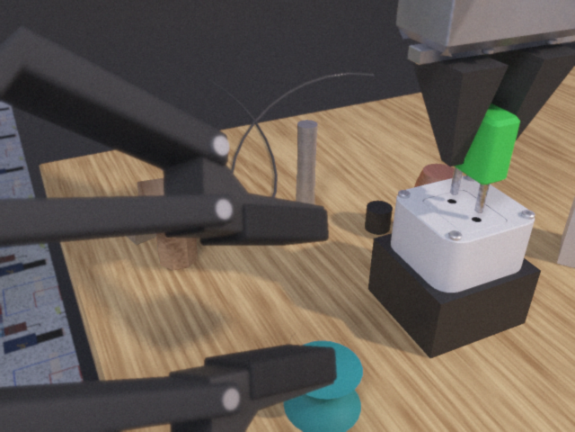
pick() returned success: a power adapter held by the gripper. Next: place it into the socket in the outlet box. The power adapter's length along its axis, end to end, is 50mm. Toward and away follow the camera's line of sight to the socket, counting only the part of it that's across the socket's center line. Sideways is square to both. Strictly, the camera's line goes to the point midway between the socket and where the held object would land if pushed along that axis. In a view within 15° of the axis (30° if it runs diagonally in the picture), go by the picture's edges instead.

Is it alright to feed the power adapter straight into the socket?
Yes. It's lined up and straight, so guide it straight in.
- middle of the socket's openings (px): [463, 210]
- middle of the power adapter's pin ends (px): [466, 202]
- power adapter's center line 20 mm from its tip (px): [473, 166]
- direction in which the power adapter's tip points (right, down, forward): [-0.01, 0.84, 0.54]
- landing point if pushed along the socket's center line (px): [464, 210]
